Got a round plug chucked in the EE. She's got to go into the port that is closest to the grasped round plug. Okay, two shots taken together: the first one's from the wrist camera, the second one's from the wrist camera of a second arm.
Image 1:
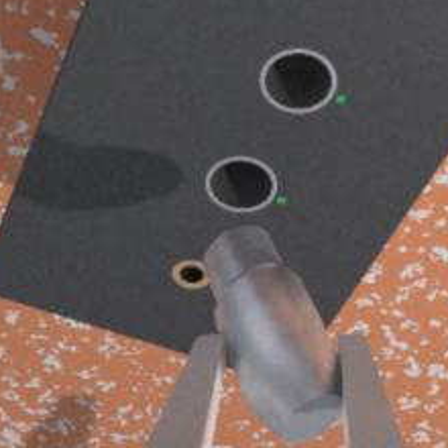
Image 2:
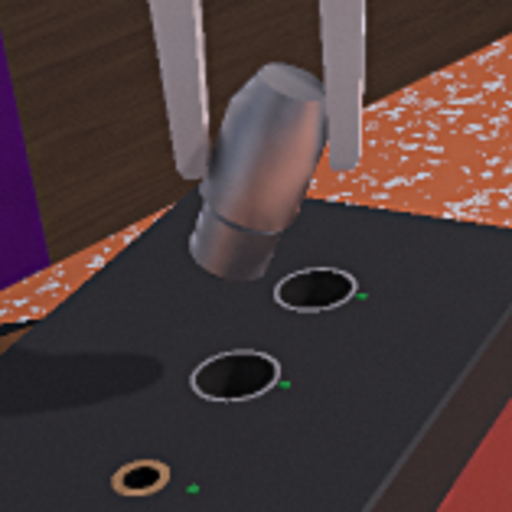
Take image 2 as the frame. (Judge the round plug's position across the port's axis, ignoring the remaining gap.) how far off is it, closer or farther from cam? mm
farther, 3 mm

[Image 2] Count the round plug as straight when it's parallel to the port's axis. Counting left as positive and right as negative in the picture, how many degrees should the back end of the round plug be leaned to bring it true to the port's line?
24°

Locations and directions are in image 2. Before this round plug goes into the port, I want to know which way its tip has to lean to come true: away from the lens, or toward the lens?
Toward the lens

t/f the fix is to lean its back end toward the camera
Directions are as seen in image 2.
false

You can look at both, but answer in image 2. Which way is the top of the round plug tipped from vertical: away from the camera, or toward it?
toward

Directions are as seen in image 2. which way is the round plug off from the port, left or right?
right

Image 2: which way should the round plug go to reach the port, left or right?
left
